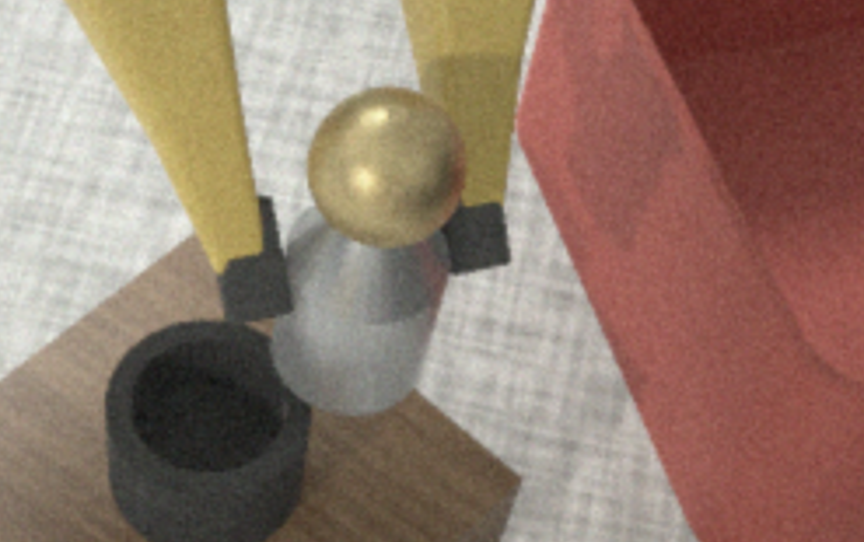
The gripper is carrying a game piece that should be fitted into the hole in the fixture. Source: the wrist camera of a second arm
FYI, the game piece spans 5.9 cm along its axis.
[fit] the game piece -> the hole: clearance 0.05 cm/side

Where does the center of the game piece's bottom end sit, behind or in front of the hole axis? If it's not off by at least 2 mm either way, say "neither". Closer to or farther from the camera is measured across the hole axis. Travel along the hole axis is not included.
behind

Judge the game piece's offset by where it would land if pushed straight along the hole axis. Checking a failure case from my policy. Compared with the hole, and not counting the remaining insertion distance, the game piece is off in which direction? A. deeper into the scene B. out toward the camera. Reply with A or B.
A

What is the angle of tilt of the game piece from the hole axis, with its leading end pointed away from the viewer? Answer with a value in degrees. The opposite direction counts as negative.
0

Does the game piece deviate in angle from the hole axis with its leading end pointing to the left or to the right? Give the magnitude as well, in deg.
left, 2 degrees

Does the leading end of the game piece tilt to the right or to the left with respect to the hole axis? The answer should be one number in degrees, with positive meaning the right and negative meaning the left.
-2
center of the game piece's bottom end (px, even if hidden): [347, 351]
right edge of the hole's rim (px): [286, 412]
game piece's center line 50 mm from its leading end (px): [388, 157]
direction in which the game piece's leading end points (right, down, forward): [-0.03, 0.51, 0.86]
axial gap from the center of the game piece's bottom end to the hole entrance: 8.0 mm
